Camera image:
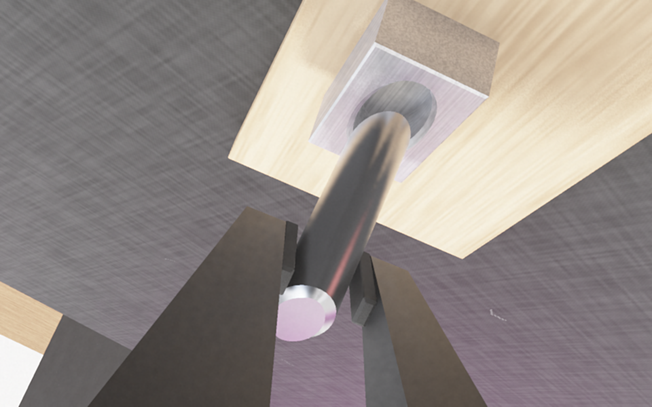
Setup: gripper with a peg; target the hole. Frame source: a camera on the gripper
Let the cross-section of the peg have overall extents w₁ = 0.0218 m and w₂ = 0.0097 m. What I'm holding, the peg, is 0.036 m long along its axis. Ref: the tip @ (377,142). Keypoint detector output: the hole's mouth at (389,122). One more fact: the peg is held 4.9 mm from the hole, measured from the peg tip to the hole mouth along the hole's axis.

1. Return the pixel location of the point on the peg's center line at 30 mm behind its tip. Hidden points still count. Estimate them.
(312,285)

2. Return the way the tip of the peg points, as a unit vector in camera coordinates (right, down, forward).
[0.37, -0.77, 0.52]

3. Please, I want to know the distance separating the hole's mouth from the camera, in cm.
12.9 cm

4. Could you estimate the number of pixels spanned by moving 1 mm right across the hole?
5.7

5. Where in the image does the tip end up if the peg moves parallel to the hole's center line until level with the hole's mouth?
(383,121)

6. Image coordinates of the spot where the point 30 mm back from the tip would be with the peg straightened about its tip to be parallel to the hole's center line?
(333,297)

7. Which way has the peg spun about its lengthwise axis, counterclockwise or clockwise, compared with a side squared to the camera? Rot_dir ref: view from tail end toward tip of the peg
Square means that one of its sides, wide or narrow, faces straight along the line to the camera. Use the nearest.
Clockwise

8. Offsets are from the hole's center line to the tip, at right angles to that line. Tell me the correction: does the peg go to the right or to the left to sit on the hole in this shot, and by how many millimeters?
To the right, 1.0 millimeters

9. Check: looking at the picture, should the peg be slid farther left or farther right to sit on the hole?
Farther right

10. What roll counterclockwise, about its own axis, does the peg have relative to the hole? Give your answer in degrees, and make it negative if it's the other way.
2.5

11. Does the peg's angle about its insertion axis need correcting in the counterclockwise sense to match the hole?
No.

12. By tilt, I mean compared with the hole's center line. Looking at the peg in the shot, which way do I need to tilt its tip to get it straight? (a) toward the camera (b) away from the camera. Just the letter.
a

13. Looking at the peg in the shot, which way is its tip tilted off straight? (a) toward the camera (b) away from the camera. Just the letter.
b

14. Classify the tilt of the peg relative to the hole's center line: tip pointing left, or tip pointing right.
Right

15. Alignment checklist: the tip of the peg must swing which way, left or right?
left

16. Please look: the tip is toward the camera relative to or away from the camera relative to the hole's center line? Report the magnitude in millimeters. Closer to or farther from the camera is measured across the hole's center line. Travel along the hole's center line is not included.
Toward, 0.1 mm
